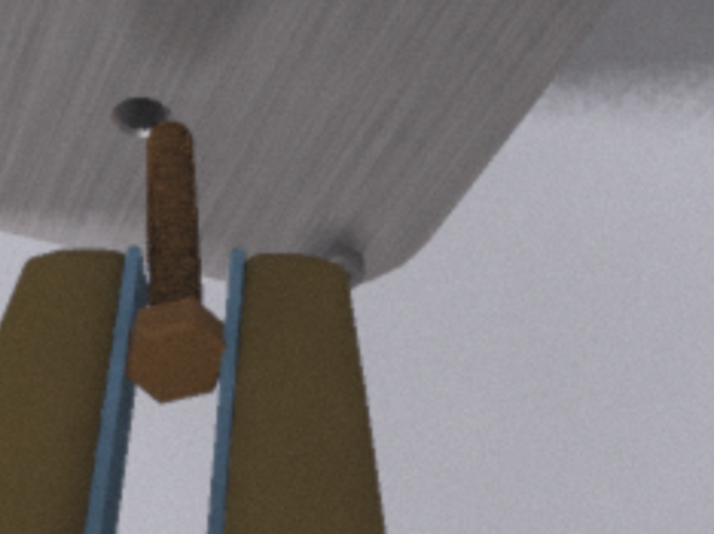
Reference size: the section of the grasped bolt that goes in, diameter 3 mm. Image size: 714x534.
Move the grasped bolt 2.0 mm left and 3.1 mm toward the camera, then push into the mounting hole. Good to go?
No. That move goes the wrong way. Swing the grasped bolt's tail end 4.0 degrees left and 19.9 degrees away from the camera, pivoting on its tip. Shift the grasped bolt 2.0 mm left and 3.1 mm away from the camera. Then guide it straight in.
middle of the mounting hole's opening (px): (142, 117)
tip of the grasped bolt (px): (169, 139)
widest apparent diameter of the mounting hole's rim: 51 px
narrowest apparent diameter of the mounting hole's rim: 33 px
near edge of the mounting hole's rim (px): (144, 100)
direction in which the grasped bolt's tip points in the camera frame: [-0.14, -0.38, 0.92]
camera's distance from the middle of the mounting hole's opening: 8.9 cm
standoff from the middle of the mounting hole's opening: 4.2 mm
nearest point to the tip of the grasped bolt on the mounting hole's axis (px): (135, 166)
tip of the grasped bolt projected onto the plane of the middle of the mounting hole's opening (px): (175, 90)
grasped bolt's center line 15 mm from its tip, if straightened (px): (146, 350)
